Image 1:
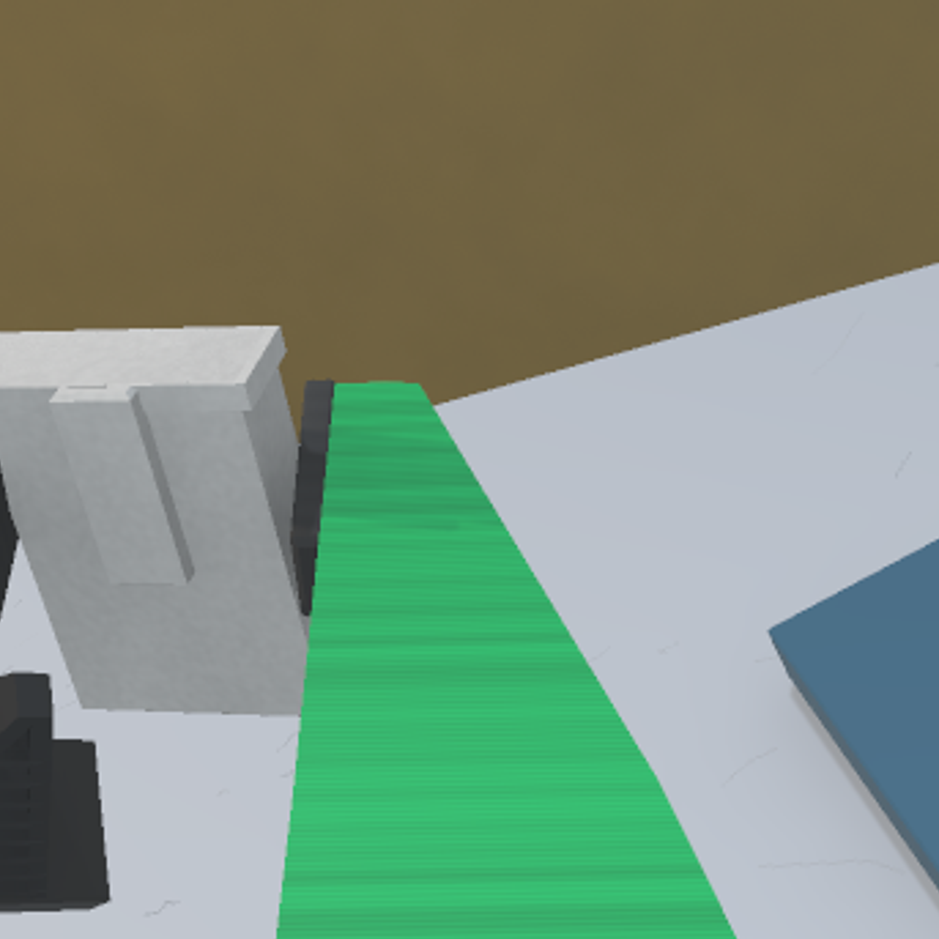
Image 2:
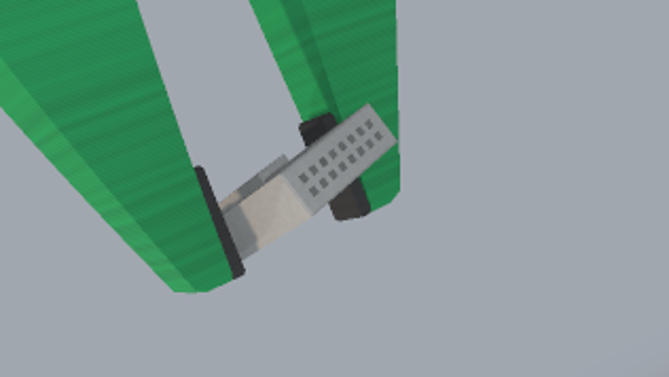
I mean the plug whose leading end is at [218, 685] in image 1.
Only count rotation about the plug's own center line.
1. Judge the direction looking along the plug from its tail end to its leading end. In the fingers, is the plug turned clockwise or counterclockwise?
Clockwise
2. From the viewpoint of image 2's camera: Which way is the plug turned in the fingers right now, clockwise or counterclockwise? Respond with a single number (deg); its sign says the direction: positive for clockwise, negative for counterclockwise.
-13.3
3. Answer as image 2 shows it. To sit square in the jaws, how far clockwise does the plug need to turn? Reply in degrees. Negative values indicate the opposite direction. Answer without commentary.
+13.3
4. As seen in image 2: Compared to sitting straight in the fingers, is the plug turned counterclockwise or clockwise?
Counterclockwise
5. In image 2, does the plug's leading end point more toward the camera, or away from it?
Toward
